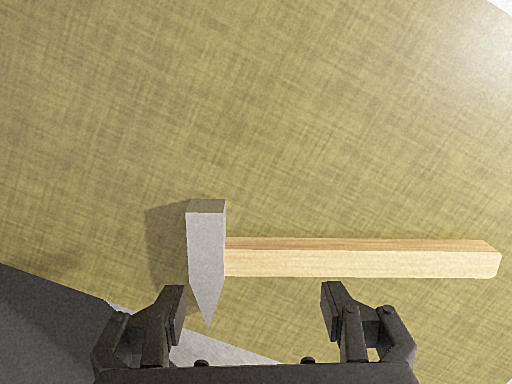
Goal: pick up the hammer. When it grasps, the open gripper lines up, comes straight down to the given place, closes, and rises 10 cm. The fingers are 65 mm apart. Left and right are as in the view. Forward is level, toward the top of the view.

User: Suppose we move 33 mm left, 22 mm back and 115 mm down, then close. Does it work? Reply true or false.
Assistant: true

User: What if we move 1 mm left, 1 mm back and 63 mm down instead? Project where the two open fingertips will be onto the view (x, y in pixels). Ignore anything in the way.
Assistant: (200, 236) and (299, 234)

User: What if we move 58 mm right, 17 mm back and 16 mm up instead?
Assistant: (309, 348) and (450, 344)
